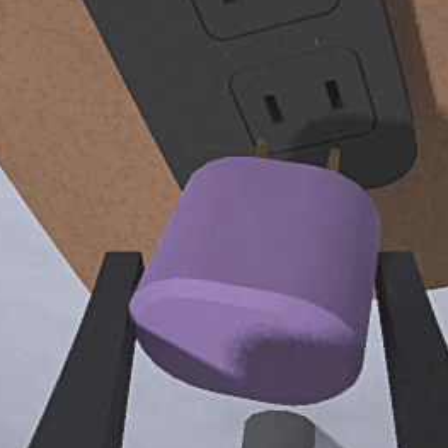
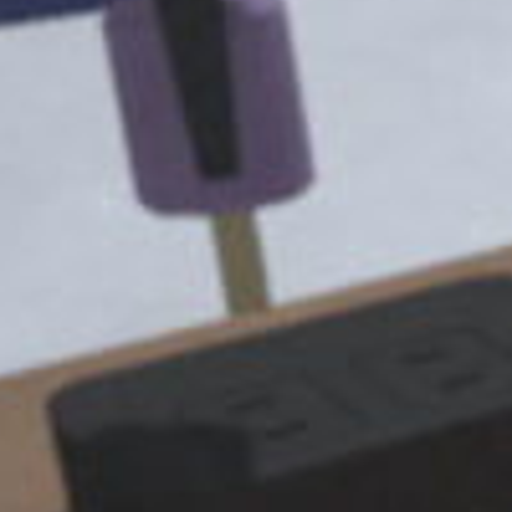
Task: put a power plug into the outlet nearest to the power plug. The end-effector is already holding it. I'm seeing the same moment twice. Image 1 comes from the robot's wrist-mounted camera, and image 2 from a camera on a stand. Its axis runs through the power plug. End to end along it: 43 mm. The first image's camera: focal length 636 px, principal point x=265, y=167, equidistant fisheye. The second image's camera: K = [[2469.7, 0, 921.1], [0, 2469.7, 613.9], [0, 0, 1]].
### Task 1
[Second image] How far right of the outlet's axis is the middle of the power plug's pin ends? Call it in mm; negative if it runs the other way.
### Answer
0.2

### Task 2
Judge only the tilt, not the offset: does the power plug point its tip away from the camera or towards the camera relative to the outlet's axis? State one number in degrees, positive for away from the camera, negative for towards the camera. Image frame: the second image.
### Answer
-7

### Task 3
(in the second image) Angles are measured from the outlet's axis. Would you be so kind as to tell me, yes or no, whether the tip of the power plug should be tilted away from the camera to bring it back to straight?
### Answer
Yes

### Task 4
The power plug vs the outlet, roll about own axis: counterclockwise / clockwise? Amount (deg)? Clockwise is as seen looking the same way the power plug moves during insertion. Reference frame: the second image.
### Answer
Clockwise, 19 deg

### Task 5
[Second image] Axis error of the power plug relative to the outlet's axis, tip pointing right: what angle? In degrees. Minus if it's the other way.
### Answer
0

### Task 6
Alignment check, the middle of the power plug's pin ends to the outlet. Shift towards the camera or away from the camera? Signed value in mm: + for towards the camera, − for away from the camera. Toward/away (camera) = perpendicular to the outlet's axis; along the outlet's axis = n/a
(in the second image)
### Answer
0.0
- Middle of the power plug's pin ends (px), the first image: x=298, y=157
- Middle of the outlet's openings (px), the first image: x=303, y=103
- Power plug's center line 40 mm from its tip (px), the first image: x=245, y=338
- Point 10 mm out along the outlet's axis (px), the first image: x=301, y=131
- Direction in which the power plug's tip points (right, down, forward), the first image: [0.21, -0.61, 0.76]
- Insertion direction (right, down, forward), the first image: [0.10, -0.62, 0.78]
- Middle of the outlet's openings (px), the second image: x=268, y=416
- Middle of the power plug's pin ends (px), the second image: x=249, y=301
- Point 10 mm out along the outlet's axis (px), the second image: x=257, y=354
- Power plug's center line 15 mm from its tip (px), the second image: x=229, y=198
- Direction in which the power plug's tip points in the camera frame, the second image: [0.08, 0.92, 0.37]
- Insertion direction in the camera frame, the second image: [0.04, 0.88, 0.48]
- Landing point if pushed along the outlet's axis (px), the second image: x=270, y=416
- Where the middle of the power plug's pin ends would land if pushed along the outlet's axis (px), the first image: x=303, y=102
